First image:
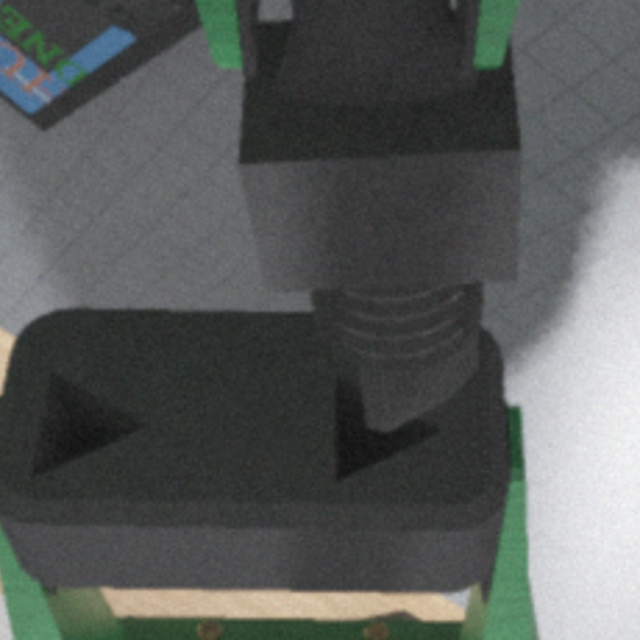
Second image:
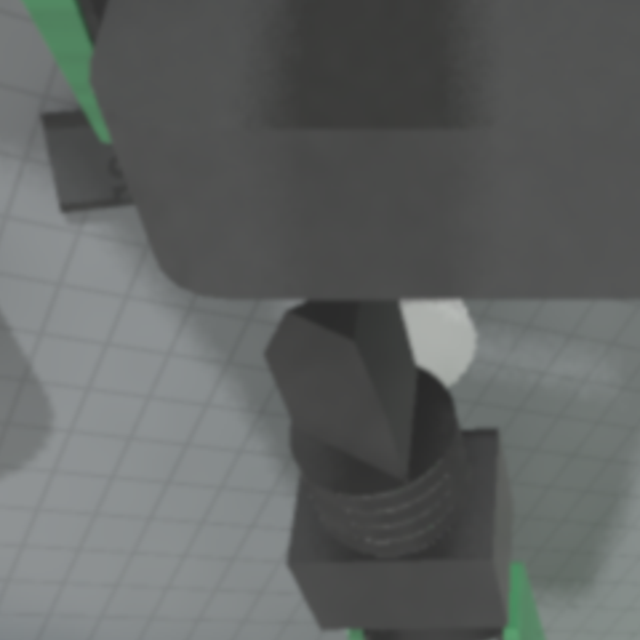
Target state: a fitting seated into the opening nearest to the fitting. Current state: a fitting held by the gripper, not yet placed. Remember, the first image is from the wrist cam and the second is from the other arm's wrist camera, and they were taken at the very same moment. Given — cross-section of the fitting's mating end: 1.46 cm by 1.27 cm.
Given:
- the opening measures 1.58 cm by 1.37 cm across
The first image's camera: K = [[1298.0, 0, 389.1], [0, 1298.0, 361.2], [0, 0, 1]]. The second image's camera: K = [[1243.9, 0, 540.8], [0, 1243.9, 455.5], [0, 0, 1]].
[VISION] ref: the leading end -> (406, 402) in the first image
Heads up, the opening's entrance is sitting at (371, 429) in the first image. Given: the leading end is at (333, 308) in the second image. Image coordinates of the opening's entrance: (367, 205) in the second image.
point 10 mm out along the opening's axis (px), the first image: (371, 384)
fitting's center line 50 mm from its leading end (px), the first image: (377, 77)
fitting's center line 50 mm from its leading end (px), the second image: (420, 567)
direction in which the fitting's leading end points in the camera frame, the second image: [-0.08, -0.56, -0.83]
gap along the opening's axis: 10.4 mm
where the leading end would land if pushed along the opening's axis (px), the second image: (317, 228)
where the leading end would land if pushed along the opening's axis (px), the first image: (404, 449)
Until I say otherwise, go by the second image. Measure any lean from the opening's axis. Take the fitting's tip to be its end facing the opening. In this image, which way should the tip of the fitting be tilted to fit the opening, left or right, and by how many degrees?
Right, 5 degrees
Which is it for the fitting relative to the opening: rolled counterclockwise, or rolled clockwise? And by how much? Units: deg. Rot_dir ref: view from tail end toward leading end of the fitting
counterclockwise, 1°
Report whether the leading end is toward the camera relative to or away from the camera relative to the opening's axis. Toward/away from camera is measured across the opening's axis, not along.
toward
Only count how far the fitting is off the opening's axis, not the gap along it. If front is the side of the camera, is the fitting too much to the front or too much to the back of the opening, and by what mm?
Too much to the front, 1.8 mm.
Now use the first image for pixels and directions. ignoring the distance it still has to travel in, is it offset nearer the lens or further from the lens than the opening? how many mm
nearer the lens, 2.7 mm
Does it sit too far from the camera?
No.
